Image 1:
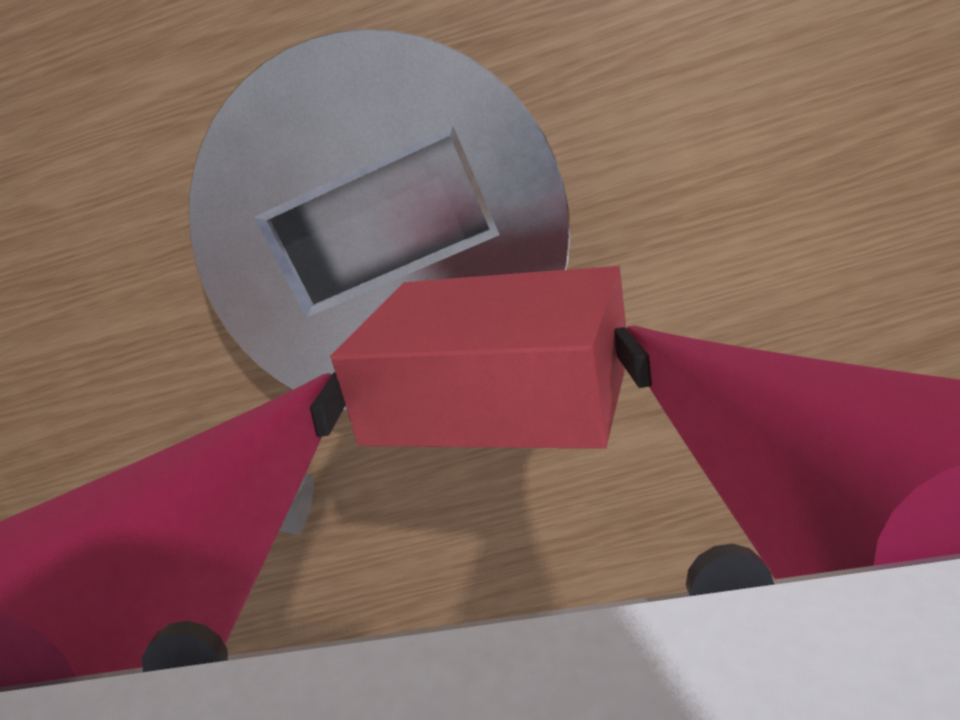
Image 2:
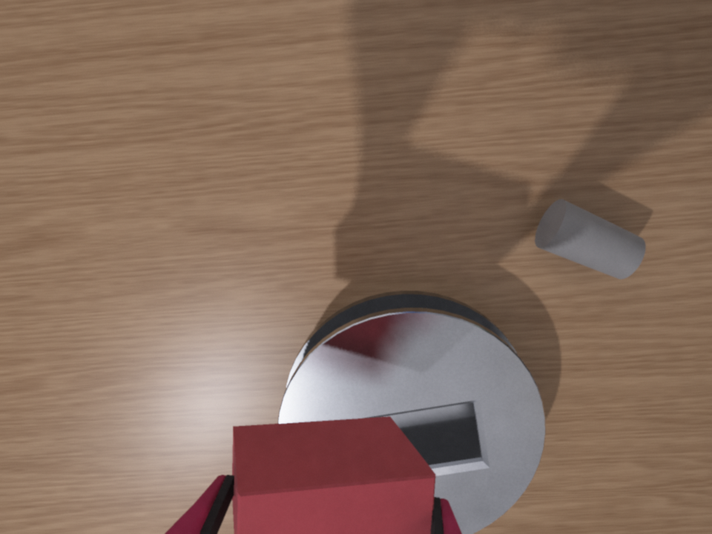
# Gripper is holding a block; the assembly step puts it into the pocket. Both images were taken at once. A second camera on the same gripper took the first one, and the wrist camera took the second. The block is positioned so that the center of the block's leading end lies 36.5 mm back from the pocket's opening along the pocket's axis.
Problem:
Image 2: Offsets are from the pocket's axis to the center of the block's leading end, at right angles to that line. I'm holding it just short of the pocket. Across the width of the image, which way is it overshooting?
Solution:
To the left.
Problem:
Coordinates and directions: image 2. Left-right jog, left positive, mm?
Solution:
-33 mm
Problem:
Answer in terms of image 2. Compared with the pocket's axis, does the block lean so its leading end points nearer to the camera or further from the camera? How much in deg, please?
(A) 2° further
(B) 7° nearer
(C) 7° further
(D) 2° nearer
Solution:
C
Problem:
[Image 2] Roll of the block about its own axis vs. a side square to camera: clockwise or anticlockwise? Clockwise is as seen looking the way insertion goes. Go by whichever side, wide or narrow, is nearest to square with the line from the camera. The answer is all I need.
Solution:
clockwise
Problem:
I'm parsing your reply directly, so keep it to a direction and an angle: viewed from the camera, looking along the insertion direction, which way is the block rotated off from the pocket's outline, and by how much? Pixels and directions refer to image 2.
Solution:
clockwise 14°
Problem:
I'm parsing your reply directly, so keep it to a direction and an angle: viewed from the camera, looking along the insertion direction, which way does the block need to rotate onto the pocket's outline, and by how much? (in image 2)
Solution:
counterclockwise 14°
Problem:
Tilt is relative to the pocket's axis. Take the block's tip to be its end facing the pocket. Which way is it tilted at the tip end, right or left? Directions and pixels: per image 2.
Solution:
left
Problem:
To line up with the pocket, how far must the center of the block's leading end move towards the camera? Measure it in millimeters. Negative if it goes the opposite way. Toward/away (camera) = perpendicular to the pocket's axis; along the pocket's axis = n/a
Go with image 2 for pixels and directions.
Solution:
-23
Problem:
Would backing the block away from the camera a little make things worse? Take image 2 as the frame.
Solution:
No
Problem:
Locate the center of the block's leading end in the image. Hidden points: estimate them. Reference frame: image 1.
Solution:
(514, 315)
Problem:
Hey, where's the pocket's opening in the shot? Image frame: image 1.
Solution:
(375, 226)
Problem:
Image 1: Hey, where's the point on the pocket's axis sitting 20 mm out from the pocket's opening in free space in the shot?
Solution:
(359, 237)
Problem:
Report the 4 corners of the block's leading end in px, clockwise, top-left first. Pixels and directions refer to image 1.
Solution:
(407, 283), (617, 267), (626, 349), (425, 356)
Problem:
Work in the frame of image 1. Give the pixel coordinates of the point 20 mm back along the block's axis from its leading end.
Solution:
(489, 357)
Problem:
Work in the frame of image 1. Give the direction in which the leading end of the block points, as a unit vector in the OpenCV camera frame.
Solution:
[0.29, -0.47, 0.84]
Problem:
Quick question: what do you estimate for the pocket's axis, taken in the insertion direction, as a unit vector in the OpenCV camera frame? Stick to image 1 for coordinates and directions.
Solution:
[0.06, -0.31, 0.95]
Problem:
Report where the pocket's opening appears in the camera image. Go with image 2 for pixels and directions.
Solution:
(408, 446)
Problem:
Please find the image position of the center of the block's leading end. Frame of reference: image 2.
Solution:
(313, 451)
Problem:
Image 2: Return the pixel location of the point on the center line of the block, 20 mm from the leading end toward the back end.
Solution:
(326, 485)
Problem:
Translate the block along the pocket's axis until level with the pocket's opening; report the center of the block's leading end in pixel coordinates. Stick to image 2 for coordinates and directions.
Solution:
(322, 392)
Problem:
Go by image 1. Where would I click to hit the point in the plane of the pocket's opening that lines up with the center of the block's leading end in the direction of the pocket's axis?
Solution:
(515, 281)
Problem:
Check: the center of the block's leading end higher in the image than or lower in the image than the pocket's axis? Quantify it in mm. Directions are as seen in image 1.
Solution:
lower, 14 mm
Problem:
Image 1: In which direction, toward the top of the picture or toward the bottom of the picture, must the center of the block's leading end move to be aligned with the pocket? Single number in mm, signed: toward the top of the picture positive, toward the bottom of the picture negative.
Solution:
14
